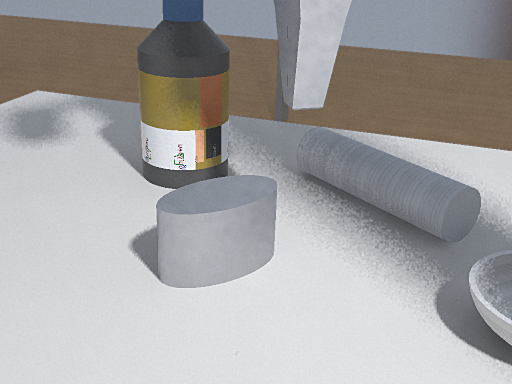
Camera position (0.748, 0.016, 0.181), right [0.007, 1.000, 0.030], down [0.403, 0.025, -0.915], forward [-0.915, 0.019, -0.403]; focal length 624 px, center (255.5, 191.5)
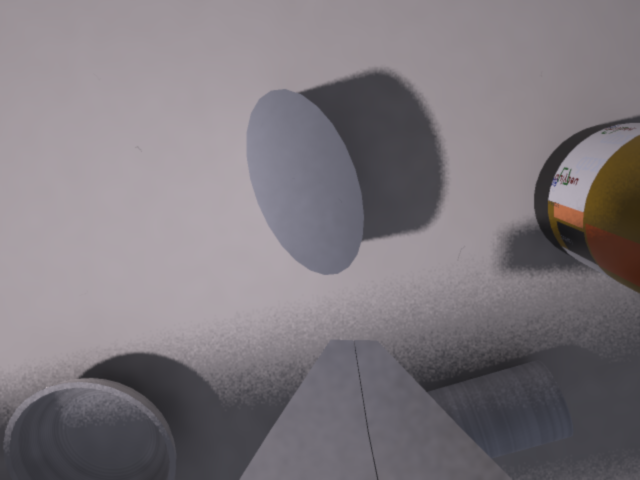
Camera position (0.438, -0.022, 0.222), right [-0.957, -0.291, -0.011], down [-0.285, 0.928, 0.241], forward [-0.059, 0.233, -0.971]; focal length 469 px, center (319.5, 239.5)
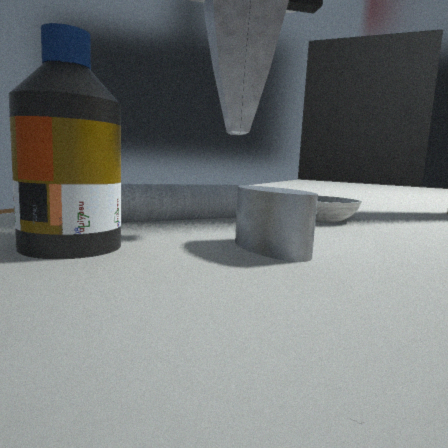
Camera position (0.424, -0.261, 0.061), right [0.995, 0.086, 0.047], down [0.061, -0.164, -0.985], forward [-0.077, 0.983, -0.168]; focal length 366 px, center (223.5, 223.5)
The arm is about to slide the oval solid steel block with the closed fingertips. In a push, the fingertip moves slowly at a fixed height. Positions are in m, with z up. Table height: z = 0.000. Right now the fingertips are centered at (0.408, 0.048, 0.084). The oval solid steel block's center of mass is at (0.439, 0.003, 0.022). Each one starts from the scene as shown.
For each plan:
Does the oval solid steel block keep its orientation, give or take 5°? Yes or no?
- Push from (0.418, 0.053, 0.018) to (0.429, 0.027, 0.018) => Yes
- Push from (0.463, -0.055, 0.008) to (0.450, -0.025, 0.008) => Yes
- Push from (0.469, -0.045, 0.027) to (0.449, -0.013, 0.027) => Yes
